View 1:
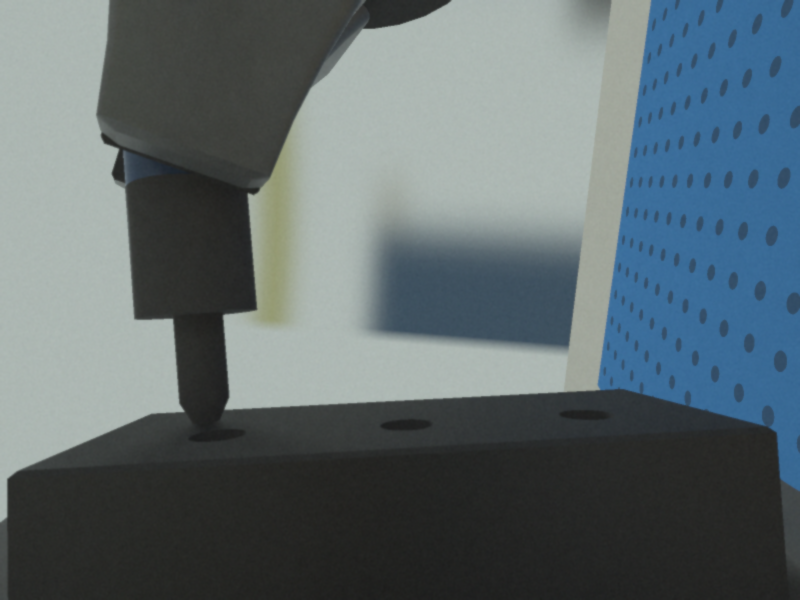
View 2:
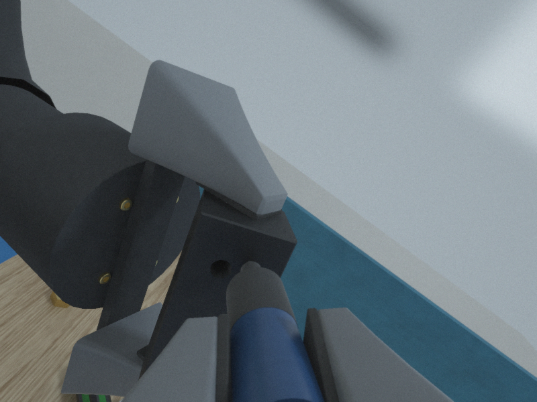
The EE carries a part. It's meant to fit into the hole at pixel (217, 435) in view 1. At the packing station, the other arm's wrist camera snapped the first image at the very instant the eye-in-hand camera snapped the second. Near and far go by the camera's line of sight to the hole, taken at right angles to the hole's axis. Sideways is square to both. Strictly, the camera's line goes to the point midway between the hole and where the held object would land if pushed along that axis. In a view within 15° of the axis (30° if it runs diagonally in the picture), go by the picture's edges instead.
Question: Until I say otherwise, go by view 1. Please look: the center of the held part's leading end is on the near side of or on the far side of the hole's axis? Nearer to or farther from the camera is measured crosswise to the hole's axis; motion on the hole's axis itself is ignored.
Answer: Far side

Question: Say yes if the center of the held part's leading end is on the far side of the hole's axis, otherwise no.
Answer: Yes

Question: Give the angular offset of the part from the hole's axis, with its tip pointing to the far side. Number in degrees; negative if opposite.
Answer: -1.2

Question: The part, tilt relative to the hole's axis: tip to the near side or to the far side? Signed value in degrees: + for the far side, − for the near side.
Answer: -1.2

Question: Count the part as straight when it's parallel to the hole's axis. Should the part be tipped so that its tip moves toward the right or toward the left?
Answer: Its tip should move toward the left.

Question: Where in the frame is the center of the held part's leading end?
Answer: (206, 421)

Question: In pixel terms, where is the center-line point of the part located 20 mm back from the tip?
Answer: (195, 271)

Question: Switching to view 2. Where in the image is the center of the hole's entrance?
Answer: (220, 269)

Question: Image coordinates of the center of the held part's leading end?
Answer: (250, 266)

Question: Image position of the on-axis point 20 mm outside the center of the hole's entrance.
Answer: (220, 313)

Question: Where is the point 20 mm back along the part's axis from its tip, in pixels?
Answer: (258, 306)

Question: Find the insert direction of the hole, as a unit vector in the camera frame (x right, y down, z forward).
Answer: [-0.13, -0.35, 0.93]

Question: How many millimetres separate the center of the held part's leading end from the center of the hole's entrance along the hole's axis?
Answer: 0.2 mm

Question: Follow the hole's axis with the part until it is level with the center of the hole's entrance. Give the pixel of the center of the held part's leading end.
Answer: (249, 265)

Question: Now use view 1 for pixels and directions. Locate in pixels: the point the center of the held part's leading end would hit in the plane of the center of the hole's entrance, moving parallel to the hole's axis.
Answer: (206, 423)
